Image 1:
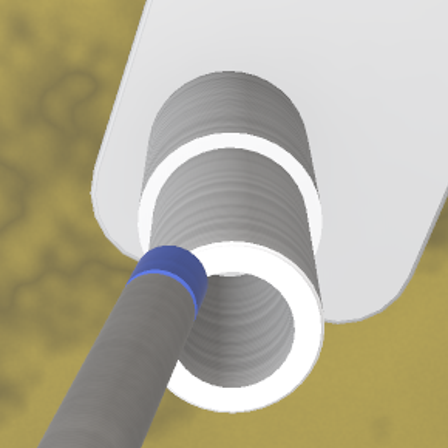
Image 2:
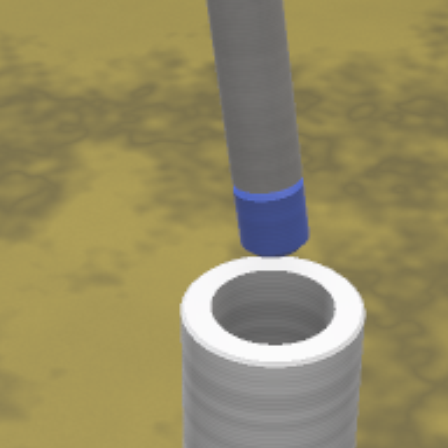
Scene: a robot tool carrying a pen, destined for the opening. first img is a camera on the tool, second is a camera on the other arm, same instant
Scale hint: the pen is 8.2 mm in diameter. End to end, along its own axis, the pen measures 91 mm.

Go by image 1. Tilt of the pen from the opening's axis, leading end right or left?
Right

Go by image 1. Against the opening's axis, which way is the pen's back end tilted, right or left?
Left

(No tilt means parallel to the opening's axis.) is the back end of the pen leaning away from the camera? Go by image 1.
yes

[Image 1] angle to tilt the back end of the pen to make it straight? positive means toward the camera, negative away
+2°

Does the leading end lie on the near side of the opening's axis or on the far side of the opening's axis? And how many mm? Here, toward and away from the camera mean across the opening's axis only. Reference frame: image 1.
Near side, 7.0 mm

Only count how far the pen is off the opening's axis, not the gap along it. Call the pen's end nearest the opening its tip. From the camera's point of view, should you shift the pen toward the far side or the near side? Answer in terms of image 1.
The far side

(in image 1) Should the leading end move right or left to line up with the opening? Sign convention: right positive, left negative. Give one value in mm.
6.8

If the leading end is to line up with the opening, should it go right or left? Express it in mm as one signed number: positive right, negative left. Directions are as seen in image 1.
6.8
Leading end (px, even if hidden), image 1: (172, 277)
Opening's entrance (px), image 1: (232, 331)
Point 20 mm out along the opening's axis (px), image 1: (234, 406)
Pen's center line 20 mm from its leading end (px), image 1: (135, 353)
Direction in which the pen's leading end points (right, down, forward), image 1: [0.16, -0.51, 0.85]
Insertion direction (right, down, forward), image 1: [0.00, -0.49, 0.87]
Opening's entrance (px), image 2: (273, 306)
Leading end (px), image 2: (275, 245)
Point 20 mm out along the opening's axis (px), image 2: (277, 155)
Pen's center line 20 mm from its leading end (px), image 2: (256, 89)
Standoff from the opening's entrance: 1.8 mm
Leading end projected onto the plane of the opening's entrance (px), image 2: (275, 257)
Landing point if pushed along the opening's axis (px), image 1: (173, 271)
